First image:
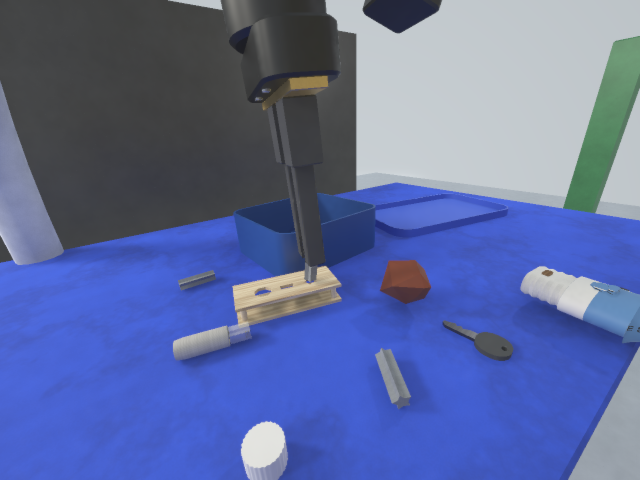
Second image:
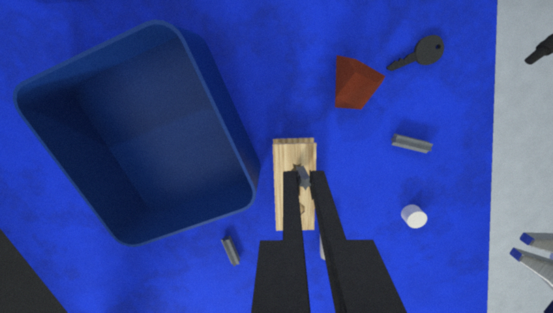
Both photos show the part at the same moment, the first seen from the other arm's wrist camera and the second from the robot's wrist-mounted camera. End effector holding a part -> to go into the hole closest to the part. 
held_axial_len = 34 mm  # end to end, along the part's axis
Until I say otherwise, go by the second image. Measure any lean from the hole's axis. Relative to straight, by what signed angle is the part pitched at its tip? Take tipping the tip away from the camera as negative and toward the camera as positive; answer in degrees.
-6.5°

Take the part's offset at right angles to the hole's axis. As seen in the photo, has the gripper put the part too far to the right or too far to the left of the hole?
It has put it too far to the right.

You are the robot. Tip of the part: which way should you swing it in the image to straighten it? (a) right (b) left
a

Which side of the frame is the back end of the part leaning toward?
Right
